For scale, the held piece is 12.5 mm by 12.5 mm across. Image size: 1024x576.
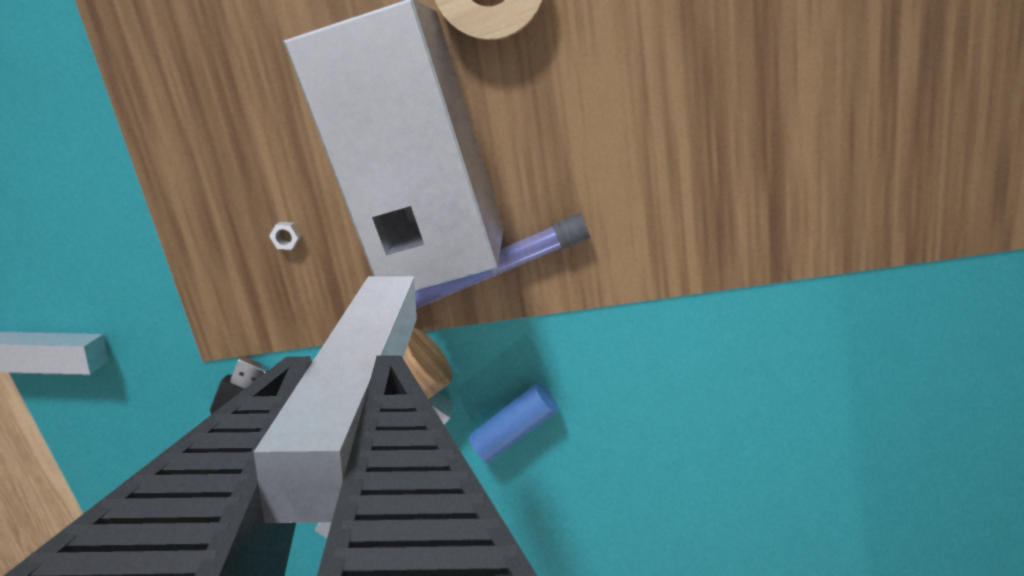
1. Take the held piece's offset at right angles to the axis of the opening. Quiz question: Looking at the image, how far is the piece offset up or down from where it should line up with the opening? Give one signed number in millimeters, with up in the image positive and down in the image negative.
-12 mm

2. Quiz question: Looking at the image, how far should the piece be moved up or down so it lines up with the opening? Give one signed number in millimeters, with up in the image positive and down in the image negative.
+12 mm

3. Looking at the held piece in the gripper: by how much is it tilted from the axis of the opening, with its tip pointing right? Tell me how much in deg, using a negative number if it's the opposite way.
-2

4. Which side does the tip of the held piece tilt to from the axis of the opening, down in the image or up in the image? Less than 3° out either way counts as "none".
none

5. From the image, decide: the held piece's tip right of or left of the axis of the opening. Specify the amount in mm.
3 mm right

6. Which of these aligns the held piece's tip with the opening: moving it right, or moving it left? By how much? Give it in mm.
3 mm left

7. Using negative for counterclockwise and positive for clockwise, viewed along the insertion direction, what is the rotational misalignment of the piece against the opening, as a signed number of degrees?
+16°

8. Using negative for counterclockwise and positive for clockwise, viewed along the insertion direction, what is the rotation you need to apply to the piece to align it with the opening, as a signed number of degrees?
-16°
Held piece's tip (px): [392, 298]
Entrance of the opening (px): [398, 231]
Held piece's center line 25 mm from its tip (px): [375, 333]
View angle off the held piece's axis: 22°
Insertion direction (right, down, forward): [0.02, -0.33, 0.94]
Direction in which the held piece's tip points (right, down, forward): [-0.02, -0.32, 0.95]
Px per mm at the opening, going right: 3.2
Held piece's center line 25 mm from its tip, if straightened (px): [371, 335]
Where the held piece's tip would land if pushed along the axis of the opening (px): [410, 267]
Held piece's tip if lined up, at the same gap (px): [378, 256]
